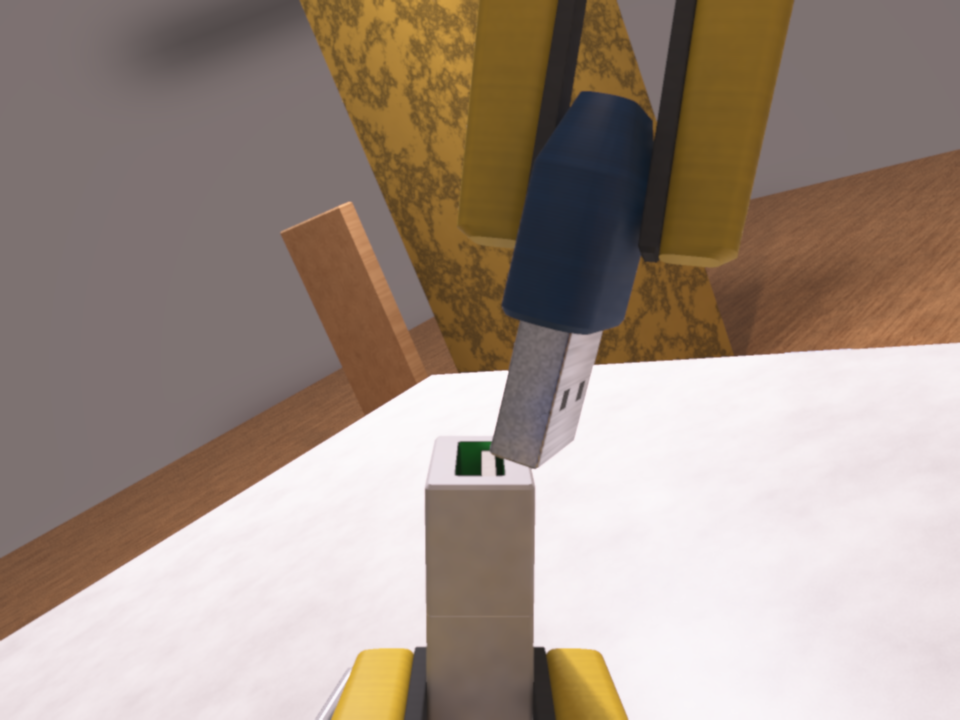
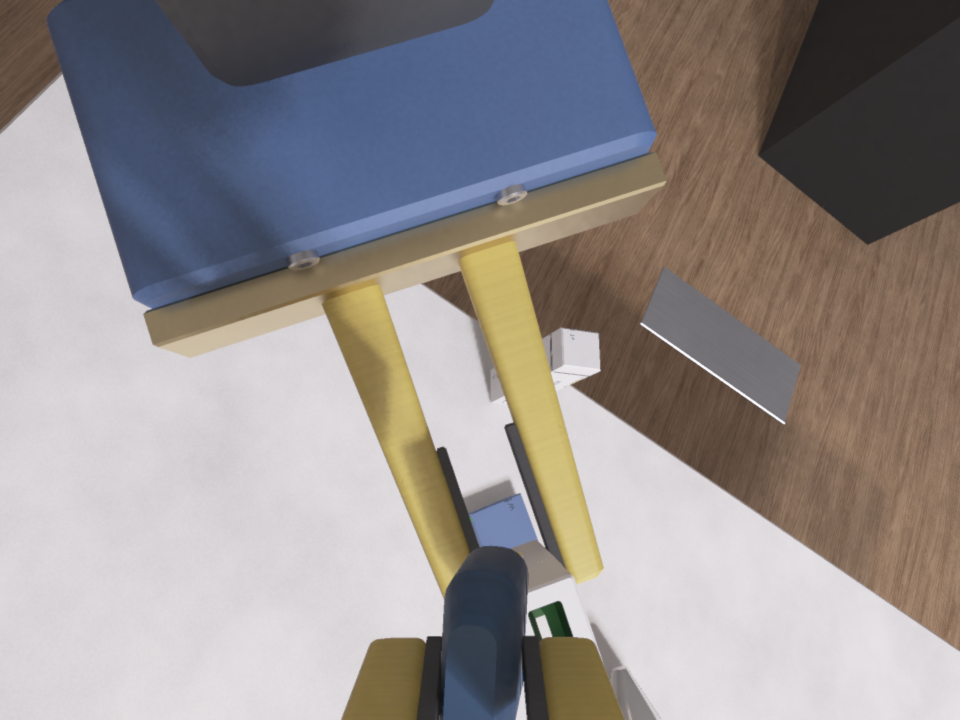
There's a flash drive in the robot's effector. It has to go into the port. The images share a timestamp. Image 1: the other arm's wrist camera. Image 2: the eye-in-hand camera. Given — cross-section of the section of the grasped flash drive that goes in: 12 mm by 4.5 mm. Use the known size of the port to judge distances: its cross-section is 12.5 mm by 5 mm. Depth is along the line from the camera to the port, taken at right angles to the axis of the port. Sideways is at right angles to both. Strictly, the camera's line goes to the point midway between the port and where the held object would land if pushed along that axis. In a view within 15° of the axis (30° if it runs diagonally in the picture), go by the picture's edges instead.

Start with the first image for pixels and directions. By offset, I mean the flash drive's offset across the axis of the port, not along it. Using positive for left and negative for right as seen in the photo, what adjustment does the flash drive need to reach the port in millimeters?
+5.2 mm
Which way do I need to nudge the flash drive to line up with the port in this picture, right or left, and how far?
Left, 5.2 mm
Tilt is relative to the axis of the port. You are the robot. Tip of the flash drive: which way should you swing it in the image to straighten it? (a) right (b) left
a
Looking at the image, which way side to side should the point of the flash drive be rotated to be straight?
Right
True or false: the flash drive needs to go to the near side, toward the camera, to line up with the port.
False
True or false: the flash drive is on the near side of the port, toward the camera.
True
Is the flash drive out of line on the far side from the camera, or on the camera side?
On the camera side, 10.1 mm.
